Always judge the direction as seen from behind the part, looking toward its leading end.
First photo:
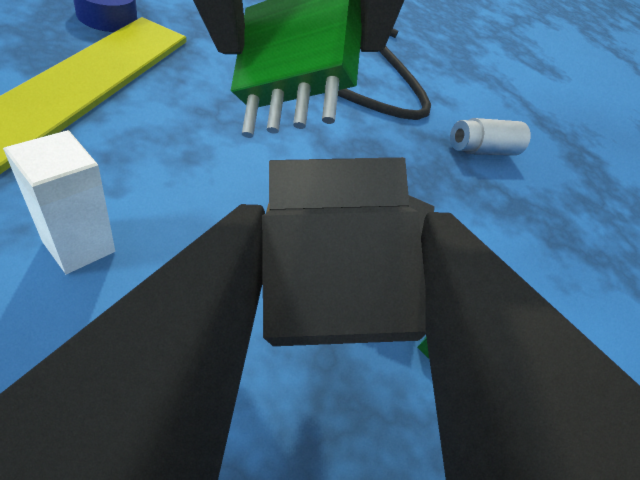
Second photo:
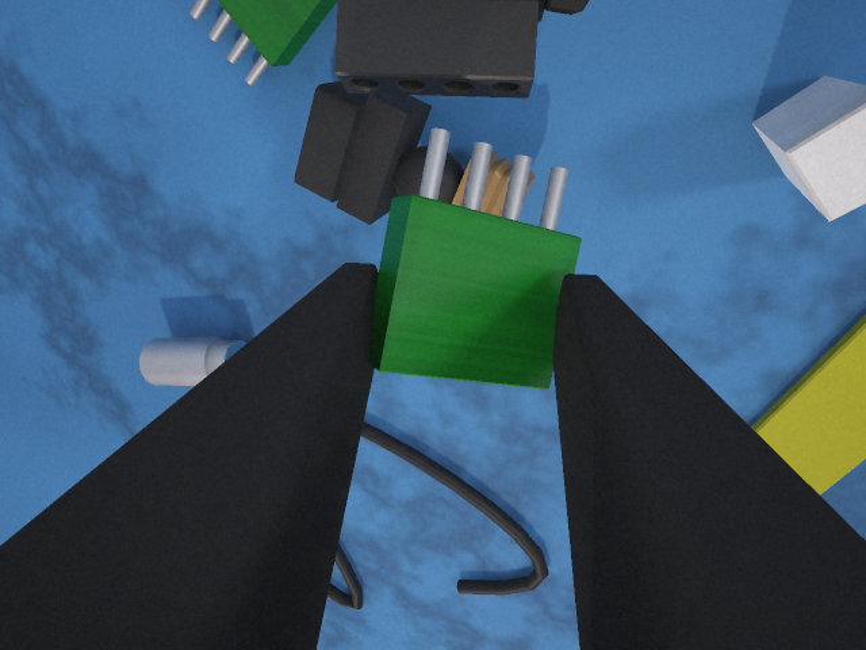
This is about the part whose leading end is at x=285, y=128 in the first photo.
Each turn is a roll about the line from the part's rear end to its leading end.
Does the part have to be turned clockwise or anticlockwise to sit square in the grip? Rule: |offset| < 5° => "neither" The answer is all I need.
Anticlockwise
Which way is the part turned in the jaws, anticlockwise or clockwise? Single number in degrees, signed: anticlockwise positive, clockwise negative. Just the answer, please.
-28
